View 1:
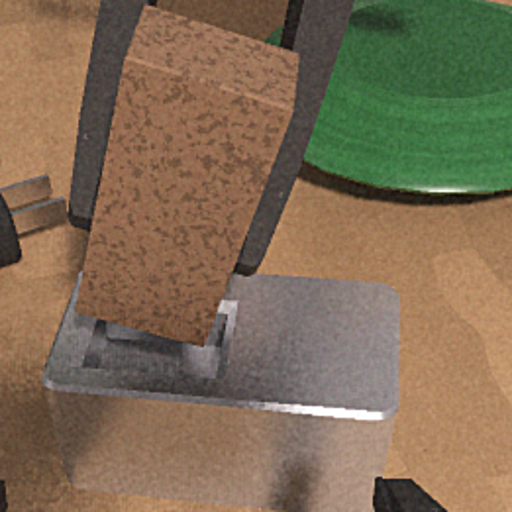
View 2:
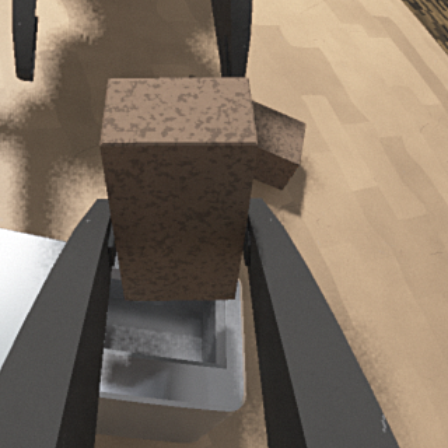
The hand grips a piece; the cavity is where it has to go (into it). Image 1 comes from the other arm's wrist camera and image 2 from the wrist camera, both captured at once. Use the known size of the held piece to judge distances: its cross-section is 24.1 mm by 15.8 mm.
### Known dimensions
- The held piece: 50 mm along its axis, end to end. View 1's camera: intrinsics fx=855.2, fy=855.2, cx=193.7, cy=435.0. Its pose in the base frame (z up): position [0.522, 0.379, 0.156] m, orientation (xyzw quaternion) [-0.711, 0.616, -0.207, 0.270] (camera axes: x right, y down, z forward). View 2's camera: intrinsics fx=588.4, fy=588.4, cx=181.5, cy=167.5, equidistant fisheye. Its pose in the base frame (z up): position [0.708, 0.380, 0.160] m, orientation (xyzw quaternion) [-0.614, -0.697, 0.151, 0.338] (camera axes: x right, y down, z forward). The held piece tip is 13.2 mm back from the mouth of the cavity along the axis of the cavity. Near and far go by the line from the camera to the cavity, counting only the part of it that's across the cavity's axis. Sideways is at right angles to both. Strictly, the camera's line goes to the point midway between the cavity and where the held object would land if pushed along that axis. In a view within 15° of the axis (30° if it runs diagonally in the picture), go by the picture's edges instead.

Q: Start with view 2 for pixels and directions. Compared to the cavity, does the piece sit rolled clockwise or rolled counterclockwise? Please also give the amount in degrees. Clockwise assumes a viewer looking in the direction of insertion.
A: 1 deg counterclockwise

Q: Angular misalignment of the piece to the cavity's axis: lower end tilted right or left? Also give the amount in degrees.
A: 15 deg right

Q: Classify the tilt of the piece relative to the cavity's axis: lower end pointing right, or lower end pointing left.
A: right

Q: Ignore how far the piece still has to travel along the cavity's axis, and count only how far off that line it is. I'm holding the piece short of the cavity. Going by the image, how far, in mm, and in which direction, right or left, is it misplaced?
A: 2.7 mm, left

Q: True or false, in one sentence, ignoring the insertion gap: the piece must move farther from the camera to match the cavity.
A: False, it must not move farther from the camera.

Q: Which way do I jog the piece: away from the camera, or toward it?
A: toward
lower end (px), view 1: [146, 302]
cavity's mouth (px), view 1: [155, 332]
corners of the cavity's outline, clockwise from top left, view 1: [101, 297], [228, 306], [215, 372], [79, 360]
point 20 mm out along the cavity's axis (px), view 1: [147, 254]
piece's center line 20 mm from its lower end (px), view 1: [170, 218]
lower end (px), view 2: [179, 270]
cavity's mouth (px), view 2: [164, 317]
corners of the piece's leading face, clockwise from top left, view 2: [128, 241], [230, 241], [234, 300], [125, 301]
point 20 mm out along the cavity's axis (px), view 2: [189, 278]
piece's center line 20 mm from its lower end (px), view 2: [179, 218]
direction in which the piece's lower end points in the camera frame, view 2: [0.00, 0.66, 0.75]
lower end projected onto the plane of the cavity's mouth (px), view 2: [164, 296]
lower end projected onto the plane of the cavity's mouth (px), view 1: [152, 352]
